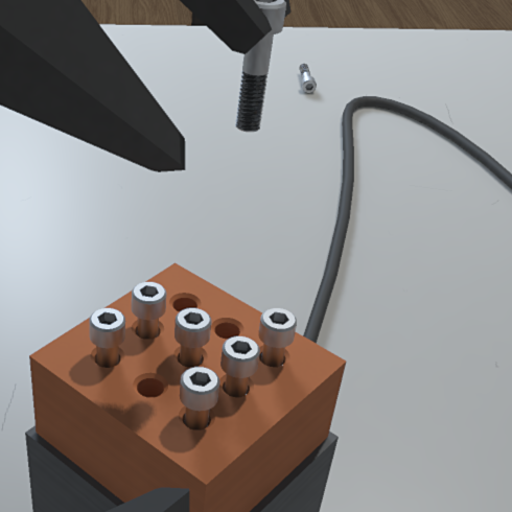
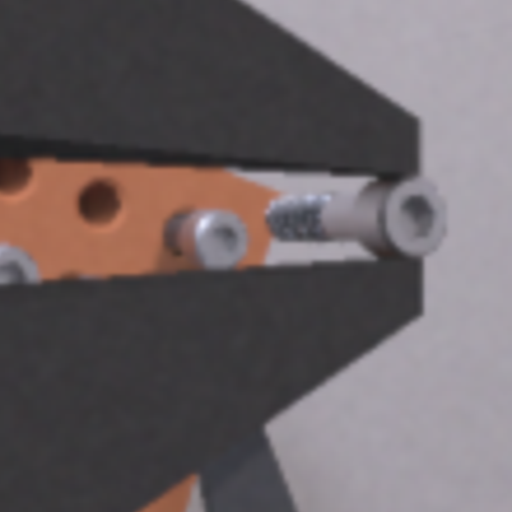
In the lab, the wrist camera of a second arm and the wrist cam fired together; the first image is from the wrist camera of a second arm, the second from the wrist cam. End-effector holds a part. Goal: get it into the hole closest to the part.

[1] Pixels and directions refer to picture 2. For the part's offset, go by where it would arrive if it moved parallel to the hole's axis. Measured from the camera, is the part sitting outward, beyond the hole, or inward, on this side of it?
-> Inward
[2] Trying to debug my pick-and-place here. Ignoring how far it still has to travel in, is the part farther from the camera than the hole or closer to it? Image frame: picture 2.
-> Closer
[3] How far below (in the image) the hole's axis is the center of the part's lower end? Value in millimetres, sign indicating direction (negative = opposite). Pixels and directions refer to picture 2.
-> -1
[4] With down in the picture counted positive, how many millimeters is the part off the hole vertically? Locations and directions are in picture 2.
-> -1 mm
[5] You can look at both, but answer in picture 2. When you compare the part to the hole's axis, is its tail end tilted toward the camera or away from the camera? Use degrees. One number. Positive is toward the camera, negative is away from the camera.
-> 1
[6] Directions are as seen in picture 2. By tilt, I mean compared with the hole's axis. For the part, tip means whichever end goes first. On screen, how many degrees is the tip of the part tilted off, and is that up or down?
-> 4°, down
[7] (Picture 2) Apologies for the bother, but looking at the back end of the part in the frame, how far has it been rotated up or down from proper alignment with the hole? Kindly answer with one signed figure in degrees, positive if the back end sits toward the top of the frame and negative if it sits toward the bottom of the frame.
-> +4°
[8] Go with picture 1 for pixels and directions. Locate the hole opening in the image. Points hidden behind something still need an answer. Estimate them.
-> [227, 328]
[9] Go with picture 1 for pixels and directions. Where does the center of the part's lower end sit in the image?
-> [247, 127]
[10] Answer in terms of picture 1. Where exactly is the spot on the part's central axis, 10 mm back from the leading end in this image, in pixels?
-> [256, 63]
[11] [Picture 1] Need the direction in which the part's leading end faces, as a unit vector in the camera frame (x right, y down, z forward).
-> [-0.05, 0.80, 0.60]
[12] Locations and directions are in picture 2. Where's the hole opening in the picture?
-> [101, 204]
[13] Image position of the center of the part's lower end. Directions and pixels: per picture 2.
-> [285, 218]
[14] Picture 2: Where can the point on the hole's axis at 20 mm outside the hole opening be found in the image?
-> [187, 217]
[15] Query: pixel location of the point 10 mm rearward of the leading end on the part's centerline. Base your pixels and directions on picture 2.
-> [349, 218]
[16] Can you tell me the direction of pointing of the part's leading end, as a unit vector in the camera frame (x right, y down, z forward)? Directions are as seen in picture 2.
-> [-0.53, 0.01, 0.85]
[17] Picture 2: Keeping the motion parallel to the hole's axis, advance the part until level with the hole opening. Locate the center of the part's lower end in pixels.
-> [94, 194]
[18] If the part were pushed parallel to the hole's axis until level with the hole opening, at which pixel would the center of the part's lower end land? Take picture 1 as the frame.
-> [225, 323]
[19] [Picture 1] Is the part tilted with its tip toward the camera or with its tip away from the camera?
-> It's tilted 4° with its tip toward the camera.
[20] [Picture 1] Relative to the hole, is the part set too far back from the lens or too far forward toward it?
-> Too far back from the lens, 1 mm.
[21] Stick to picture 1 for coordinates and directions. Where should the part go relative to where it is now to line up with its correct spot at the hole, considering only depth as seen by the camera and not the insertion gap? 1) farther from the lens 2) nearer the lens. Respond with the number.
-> 2
